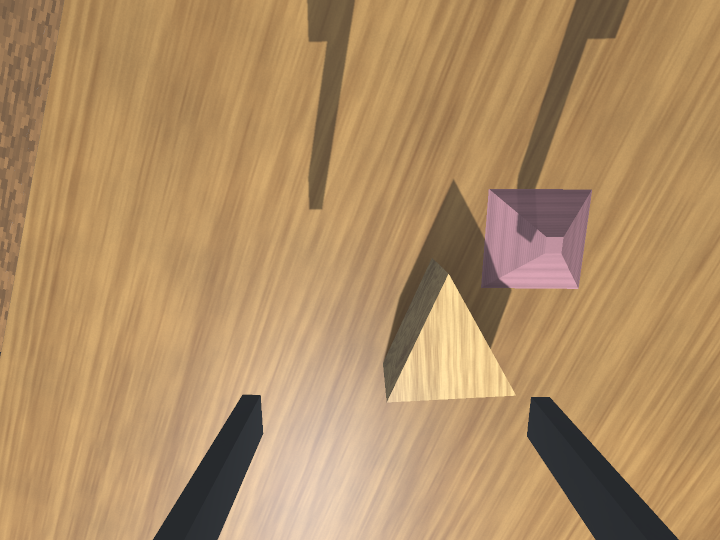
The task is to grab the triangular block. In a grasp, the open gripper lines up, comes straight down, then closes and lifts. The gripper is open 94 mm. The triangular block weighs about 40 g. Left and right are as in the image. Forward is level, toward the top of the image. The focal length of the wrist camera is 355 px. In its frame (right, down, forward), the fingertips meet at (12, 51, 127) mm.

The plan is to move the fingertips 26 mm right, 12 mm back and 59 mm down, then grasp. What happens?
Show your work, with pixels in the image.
Open fingertips: (344, 365) and (524, 366)
Their height above the table: 13 mm
Way in: clear.
The fingers overlap it by 25 mm from their tips.
Width at the pads: 58 mm
Once gripped, the pads press on it head-on.
Weight: about 40 g
Center of mass: (441, 341), 17 mm horizontally from the middle of where it's gripped
The pads can hold that.
Answer: It's held firmly, and lifts cleanly.

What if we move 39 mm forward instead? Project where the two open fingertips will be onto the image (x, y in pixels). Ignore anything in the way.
(256, 309) and (538, 310)

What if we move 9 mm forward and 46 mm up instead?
(203, 498) and (622, 503)

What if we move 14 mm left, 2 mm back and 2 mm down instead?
(227, 412) and (485, 414)

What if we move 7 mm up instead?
(257, 424) and (535, 427)

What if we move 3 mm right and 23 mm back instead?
(274, 468) and (528, 471)

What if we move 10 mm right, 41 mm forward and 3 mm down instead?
(288, 299) and (566, 300)

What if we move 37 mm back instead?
(268, 499) and (517, 502)

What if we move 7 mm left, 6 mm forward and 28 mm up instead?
(209, 452) and (550, 456)
